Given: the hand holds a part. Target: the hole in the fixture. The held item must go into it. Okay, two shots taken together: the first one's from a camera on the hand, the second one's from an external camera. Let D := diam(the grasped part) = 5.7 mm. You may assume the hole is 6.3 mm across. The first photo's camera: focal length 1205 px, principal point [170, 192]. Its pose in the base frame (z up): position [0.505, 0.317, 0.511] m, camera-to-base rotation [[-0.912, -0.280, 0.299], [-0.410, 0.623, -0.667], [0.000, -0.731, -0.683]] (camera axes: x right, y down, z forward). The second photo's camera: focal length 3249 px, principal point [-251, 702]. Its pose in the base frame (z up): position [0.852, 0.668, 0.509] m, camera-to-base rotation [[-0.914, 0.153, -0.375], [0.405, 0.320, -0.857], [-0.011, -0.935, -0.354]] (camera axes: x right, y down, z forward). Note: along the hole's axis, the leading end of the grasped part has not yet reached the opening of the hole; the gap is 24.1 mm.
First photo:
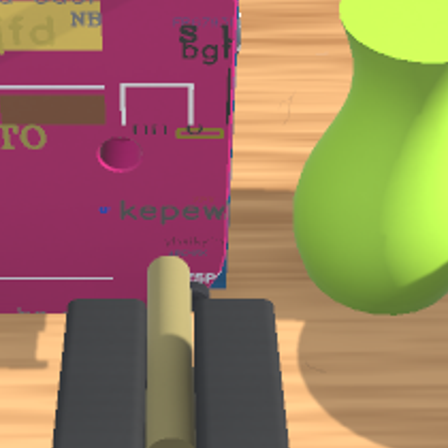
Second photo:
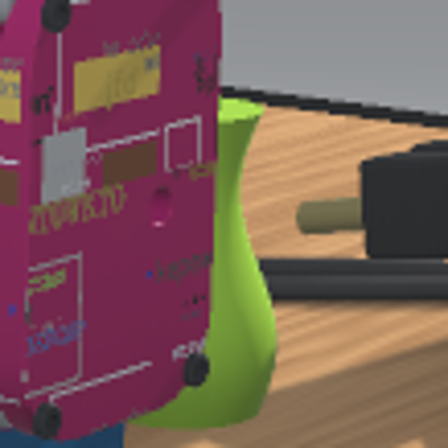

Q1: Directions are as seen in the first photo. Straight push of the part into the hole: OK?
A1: Not yet. Tilt the part's back end 12 degrees farther from the camera, pivoting on its tip. Move the part 7 mm left. Then push it straight in.
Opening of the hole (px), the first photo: [120, 154]
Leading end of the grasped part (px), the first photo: [168, 272]
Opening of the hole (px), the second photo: [161, 205]
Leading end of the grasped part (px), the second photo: [305, 218]
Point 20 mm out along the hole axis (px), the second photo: [260, 221]
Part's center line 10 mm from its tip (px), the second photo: [357, 213]
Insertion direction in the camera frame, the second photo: [-0.74, -0.23, 0.63]
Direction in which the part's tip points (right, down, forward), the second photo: [-0.73, -0.03, 0.68]
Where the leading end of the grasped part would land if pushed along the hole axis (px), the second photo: [186, 199]
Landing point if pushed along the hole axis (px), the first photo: [168, 155]

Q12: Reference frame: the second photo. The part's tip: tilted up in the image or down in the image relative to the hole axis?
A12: Down

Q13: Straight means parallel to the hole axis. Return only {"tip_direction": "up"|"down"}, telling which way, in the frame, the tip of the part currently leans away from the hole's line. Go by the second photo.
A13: {"tip_direction": "down"}
